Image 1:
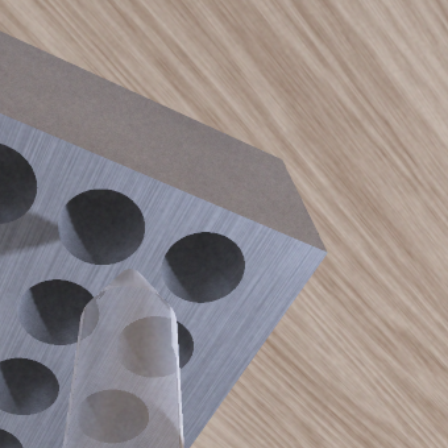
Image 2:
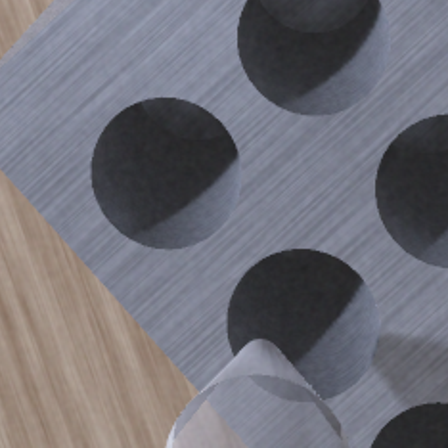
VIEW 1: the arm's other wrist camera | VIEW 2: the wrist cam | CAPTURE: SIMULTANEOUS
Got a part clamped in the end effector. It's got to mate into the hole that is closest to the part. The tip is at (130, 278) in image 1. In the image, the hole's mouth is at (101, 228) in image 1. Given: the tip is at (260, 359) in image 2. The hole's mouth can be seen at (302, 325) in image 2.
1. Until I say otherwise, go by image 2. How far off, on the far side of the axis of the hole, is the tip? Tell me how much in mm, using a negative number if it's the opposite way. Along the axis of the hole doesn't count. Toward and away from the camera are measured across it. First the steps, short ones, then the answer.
Image 2: tip at (260, 359), hole at (302, 325)
Image 1: tip at (130, 278), hole at (101, 228)
Let g be the gap along the axis, d the offset away from image 2's camera, and s the offset to the right in image 2
s ≈ -5.0 mm
In image 2 it looks 3.5 mm out along the axis: 0.52 g + 0.86 d + 0.03 s = 3.5
In image 1 it looks 10.3 mm out along the axis: 0.49 g - 0.8 d + 0.35 s = 10.3
Solving: g = 15.9 mm, d = -5.3 mm
So: -5.3

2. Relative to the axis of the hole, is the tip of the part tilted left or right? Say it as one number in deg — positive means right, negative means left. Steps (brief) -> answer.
Tip at (260, 359)
10 mm back along its center line: (259, 420)
If it were straight, that would be at (256, 419)
The difference has a component of 3.2 px right
At about 9.5 px/mm, that's 3.2 / 9.5 = 0.3 mm
Its tail end leans asin(0.3 / 10) = 2° that way, so its tip points left
So: -2

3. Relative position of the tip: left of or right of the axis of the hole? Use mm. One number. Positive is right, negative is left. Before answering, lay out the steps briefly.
Tip at (260, 359), hole at (302, 325)
Gap along the axis ≈ 15.9 mm
Pushed straight in, it lands at (267, 282)
Its miss has a component of 38.0 px left
Scale that way ≈ 7.66 px/mm
Offset = 38.0 / 7.66 = 5.0 mm
So: -5.0

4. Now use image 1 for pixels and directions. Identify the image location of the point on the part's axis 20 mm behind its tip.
(128, 336)

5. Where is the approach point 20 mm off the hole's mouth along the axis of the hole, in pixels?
(99, 275)

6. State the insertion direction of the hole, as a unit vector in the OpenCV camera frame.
[-0.03, -0.52, 0.85]

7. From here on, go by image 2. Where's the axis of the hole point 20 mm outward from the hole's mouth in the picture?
(301, 434)

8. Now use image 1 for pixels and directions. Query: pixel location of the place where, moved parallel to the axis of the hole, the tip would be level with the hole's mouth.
(129, 240)
